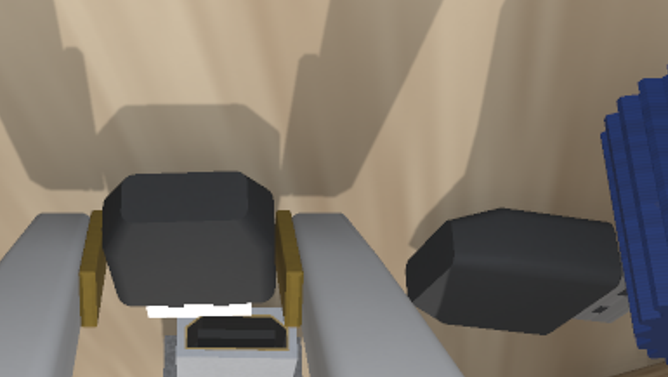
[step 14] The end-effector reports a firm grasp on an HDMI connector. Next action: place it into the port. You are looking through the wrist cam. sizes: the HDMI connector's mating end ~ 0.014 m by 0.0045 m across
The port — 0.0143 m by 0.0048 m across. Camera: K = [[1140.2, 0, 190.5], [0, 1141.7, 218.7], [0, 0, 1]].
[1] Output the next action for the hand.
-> Swing the HDMI connector's tail end 3.9 degrees right, pivoting on its tip. Move the HDMI connector 5.4 mm right. Then slide it straight in.

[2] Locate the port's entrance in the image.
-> (236, 332)

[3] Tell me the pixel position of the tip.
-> (200, 302)

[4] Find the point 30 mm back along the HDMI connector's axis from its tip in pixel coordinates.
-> (184, 198)

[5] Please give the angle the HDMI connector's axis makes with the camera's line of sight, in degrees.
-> 23.4 degrees

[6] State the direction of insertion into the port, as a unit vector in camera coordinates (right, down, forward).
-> [0.00, 0.45, 0.89]

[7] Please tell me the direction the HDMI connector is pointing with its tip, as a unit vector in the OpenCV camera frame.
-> [0.07, 0.46, 0.89]

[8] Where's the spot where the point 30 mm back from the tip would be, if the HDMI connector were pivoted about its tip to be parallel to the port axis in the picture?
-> (202, 199)

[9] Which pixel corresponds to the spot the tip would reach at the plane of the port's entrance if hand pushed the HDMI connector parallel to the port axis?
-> (199, 327)
